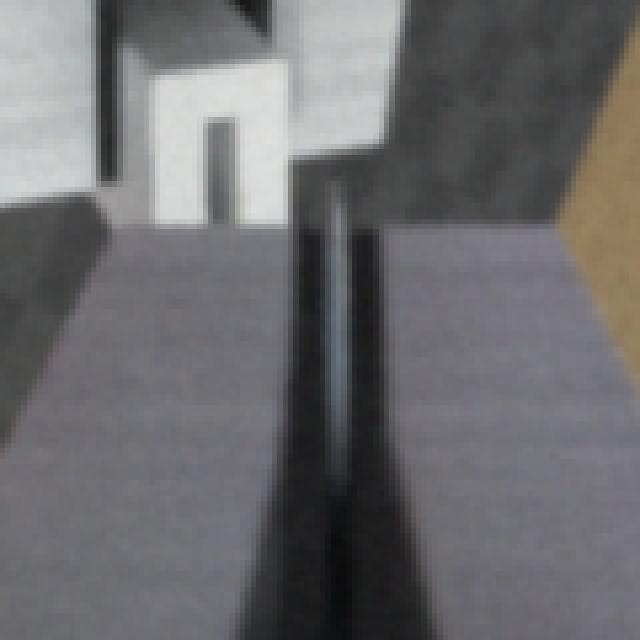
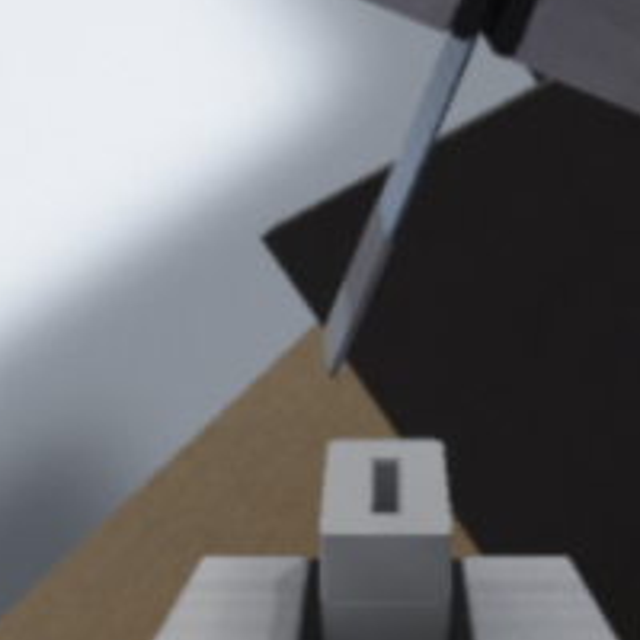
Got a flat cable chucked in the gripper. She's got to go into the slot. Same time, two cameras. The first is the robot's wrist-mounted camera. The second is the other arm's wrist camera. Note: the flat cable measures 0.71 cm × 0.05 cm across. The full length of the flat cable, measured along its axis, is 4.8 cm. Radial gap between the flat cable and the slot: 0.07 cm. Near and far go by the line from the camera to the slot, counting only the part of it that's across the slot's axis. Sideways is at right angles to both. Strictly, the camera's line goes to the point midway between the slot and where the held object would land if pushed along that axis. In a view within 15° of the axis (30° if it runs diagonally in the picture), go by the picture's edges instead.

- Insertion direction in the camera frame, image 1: [-0.38, -0.31, 0.87]
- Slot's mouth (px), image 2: [385, 483]
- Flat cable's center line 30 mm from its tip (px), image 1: [335, 511]
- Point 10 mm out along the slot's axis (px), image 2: [385, 350]
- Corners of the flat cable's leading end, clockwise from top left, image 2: [324, 330], [331, 332], [335, 378], [327, 376]
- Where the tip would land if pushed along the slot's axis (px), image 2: [331, 485]

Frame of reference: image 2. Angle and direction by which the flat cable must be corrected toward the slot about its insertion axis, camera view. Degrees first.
6° clockwise
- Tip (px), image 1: [338, 238]
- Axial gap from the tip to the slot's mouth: 1.0 cm
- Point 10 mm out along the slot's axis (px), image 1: [278, 254]
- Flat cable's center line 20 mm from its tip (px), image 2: [445, 76]
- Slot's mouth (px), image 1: [222, 182]

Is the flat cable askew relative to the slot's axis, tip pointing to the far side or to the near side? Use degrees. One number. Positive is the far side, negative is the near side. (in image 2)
5

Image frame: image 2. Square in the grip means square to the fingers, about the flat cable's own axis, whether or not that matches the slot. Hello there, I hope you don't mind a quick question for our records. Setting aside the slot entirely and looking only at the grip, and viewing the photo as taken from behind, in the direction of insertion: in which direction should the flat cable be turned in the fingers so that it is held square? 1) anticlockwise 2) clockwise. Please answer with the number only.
2

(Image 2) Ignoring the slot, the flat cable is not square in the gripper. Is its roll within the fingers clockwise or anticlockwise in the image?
Anticlockwise

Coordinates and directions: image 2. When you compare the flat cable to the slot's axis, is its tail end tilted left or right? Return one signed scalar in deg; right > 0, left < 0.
22
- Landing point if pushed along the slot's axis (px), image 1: [280, 168]
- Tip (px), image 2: [329, 353]

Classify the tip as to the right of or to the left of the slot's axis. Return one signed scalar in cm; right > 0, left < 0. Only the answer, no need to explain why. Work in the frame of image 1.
0.3
